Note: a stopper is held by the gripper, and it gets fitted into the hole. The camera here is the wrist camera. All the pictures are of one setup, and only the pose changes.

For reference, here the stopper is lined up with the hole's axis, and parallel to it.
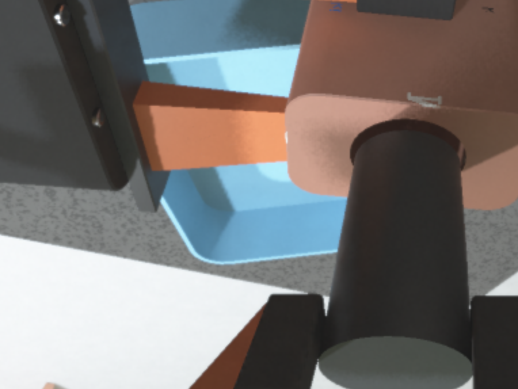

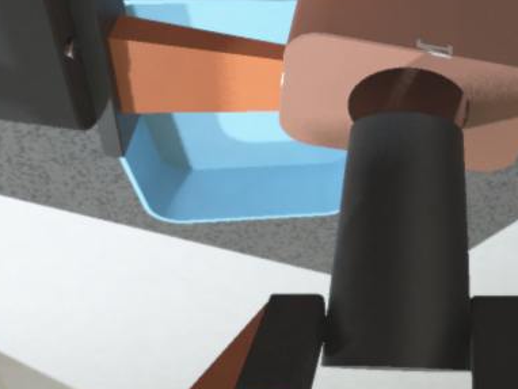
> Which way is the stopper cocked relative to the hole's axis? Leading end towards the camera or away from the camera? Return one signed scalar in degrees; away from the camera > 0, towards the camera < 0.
-18
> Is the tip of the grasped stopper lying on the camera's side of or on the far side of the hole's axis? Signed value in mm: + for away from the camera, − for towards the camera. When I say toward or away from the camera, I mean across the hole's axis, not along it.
0.0
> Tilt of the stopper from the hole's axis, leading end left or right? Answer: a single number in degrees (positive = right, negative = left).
-1

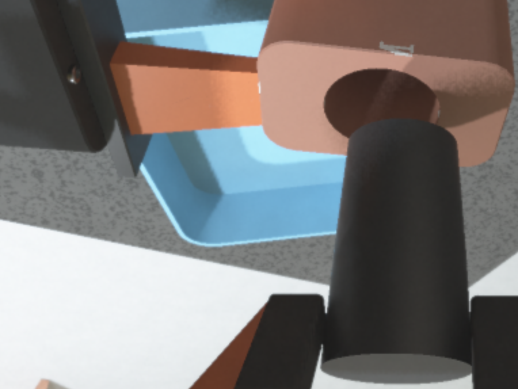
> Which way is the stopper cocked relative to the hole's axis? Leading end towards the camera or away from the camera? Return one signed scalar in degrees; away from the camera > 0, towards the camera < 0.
-10
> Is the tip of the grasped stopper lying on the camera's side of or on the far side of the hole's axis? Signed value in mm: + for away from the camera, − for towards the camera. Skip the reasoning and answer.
0.6
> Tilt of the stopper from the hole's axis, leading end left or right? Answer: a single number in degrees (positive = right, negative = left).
-2

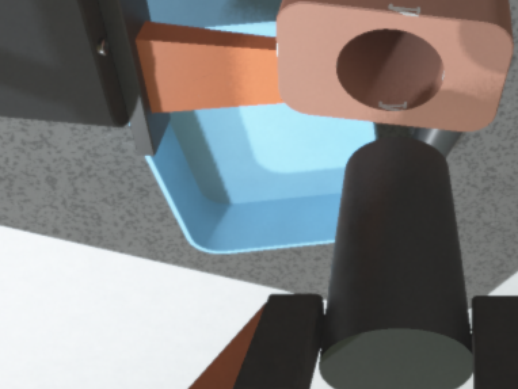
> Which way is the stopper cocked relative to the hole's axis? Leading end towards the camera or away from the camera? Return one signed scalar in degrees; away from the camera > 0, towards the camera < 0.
2
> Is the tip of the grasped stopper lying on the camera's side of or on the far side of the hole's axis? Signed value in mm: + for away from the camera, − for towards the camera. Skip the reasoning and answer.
9.7
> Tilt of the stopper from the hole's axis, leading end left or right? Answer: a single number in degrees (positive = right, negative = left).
-4

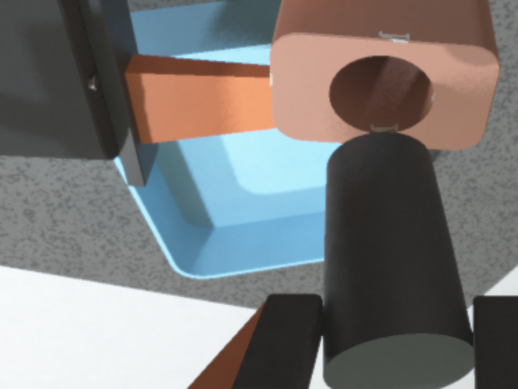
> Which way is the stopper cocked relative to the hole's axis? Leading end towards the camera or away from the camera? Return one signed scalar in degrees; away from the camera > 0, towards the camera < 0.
-3
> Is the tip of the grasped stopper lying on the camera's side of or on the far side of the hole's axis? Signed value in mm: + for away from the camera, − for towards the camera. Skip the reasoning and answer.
0.0
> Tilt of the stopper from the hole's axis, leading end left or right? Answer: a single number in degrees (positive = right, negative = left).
-6

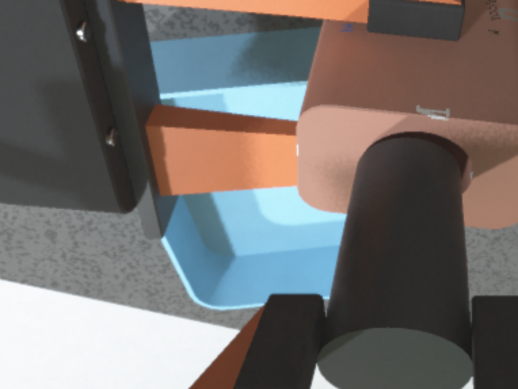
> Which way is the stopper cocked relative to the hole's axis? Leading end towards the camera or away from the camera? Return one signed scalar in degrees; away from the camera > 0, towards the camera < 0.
0
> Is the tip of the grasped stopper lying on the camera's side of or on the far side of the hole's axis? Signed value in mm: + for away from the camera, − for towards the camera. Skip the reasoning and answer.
-1.1
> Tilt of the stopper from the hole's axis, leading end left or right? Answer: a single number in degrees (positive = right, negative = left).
0
